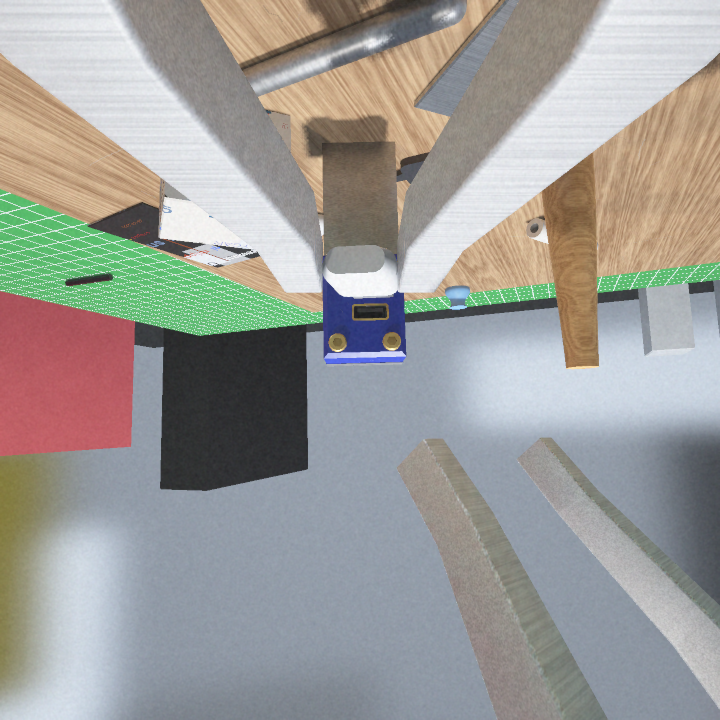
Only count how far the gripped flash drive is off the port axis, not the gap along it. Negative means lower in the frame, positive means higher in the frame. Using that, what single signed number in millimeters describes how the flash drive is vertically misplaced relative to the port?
-2 mm

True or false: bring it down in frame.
False

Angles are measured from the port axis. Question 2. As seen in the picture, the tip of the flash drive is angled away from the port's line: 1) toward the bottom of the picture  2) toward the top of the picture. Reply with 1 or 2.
2

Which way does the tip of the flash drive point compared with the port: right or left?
Right
